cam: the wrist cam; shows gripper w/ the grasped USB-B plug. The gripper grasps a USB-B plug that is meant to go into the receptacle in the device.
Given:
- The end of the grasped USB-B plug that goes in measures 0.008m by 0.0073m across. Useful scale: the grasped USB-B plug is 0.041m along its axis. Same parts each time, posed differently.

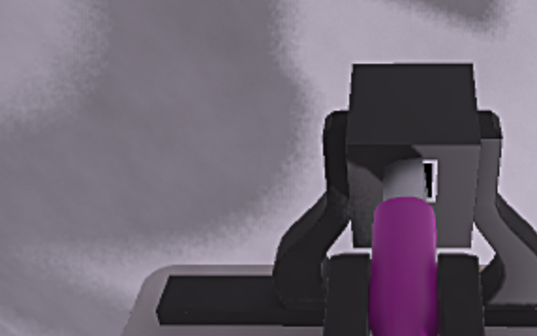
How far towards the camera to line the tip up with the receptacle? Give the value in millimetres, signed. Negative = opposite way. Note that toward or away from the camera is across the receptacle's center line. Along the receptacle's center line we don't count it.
-2

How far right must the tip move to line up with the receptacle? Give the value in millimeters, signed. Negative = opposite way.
1

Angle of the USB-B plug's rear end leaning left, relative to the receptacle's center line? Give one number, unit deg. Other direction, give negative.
0

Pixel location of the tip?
[405, 175]

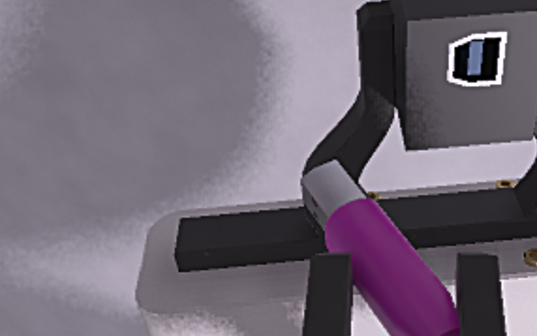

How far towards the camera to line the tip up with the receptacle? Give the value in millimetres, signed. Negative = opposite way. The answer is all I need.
15

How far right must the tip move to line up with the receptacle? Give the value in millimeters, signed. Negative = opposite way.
31

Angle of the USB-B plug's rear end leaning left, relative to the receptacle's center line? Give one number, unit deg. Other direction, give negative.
-23

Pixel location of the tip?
[318, 182]

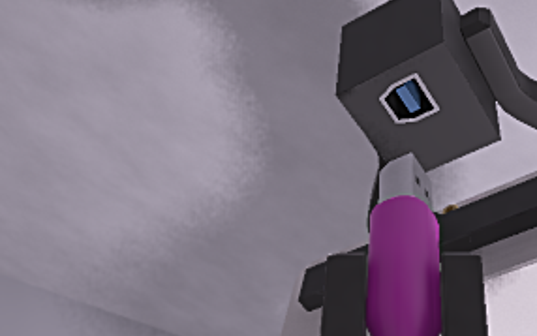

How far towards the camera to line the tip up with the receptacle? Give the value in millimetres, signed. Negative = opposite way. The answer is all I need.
1

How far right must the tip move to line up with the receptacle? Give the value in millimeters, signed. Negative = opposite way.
1

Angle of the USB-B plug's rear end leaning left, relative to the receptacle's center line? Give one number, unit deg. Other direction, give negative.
0

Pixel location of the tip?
[404, 173]

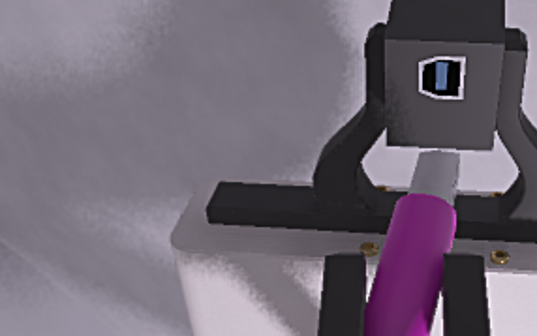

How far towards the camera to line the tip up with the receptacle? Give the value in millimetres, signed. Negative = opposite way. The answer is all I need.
-1

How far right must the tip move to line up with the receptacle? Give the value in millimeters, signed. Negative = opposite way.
-1

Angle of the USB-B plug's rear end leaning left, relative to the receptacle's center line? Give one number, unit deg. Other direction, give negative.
7

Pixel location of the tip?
[439, 165]

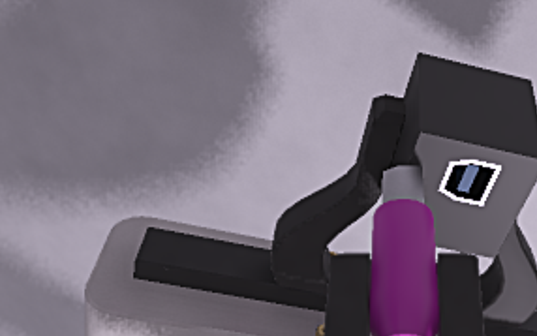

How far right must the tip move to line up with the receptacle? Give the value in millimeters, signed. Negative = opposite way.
12

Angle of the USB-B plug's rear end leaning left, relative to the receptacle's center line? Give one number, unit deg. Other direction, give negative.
-1

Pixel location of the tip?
[402, 182]

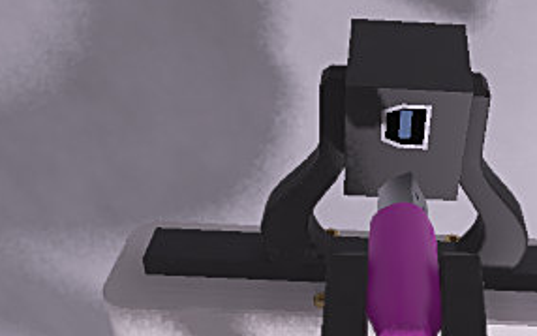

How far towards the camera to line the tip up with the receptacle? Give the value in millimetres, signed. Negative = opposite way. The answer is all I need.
6

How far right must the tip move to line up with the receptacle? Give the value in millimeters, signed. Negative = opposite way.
1

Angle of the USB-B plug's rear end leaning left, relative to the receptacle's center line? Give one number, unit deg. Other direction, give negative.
-1

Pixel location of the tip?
[401, 194]
